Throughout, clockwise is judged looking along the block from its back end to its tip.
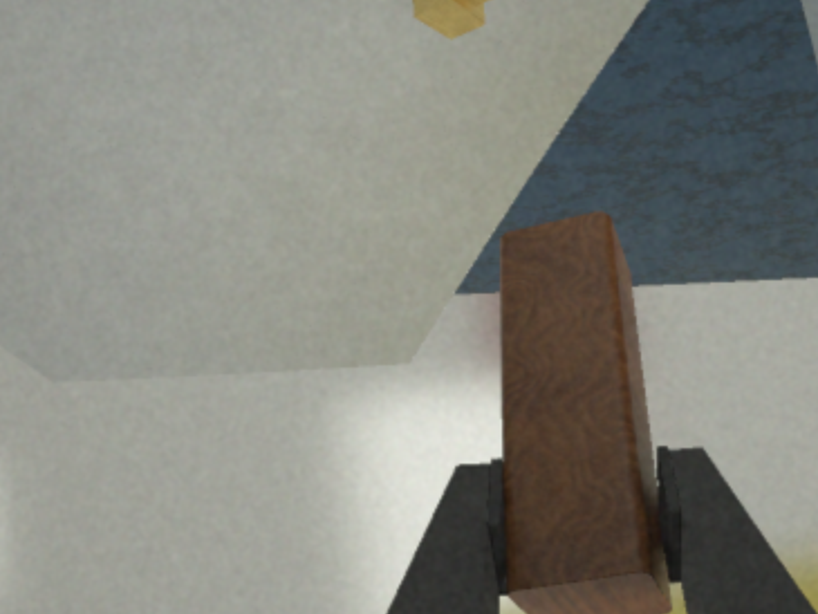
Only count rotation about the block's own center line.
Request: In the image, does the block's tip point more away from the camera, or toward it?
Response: away
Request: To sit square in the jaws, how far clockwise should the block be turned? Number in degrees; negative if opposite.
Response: +12.9
